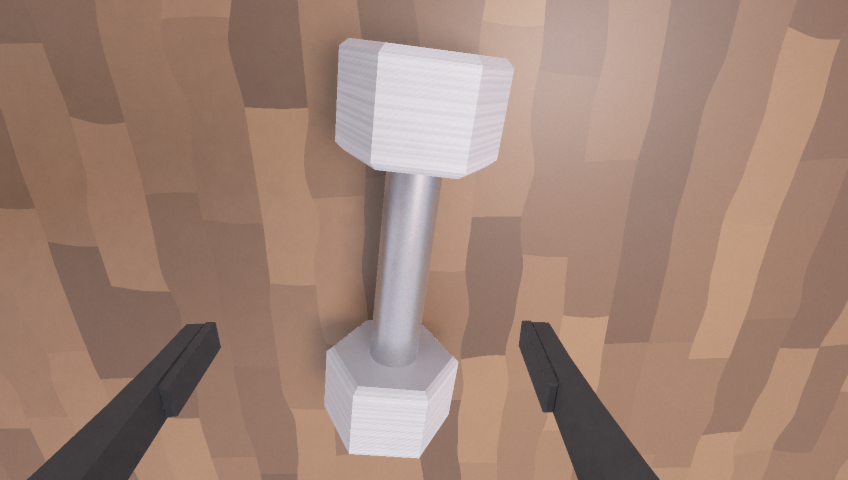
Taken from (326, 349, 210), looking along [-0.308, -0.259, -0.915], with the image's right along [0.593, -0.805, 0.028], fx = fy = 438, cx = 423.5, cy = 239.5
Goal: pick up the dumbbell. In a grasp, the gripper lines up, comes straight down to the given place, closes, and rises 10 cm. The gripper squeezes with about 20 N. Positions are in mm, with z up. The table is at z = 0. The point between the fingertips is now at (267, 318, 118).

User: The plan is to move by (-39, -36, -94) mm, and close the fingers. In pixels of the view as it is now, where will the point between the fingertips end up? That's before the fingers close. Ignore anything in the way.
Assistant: (404, 308)

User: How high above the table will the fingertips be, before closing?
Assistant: 24 mm

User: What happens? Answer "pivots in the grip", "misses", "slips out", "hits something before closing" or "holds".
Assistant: pivots in the grip

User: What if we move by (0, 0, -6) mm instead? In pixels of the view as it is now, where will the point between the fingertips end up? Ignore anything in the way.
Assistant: (372, 319)

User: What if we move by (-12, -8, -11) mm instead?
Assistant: (374, 351)

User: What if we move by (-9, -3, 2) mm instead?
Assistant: (361, 368)
